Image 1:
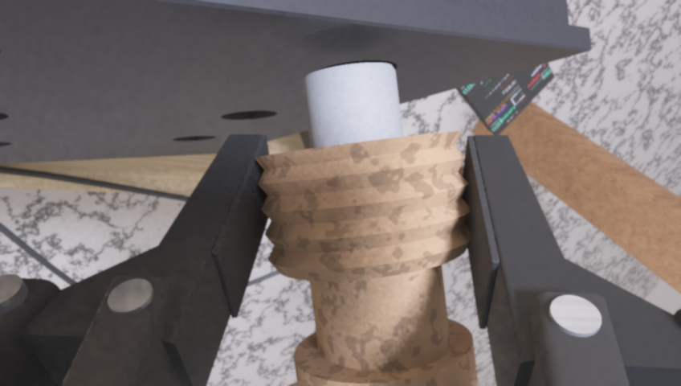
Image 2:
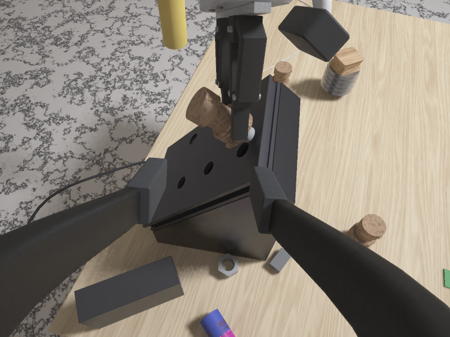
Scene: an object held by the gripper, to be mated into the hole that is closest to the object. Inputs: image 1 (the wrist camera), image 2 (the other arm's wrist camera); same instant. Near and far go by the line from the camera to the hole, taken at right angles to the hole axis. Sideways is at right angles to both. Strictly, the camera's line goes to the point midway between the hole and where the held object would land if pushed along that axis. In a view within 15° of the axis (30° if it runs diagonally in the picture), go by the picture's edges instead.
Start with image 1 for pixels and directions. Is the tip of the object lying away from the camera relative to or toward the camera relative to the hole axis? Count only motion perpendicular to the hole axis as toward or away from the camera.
Toward

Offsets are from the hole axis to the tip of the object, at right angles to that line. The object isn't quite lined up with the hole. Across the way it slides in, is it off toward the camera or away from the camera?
toward

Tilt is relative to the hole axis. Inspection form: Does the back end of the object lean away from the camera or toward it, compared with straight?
The back end leans 3° away from the camera.

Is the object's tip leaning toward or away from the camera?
It's leaning toward the camera.

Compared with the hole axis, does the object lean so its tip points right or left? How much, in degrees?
Left, 2°

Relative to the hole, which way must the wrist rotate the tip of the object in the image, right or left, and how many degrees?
Right, 2 degrees
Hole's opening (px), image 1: (355, 70)
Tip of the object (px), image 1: (348, 72)
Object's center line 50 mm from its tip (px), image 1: (385, 373)
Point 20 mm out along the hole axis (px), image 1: (365, 176)
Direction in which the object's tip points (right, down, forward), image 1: [-0.13, -0.99, -0.05]
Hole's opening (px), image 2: (242, 149)
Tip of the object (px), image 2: (249, 135)
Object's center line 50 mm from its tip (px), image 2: (204, 108)
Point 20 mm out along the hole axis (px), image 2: (226, 139)
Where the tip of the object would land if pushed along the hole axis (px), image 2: (252, 137)
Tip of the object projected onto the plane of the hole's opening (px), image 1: (346, 52)

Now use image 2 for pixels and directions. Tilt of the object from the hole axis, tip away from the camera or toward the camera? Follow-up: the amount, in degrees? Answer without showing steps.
Away, 1°

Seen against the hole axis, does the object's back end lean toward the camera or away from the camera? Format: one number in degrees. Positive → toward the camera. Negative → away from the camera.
+1
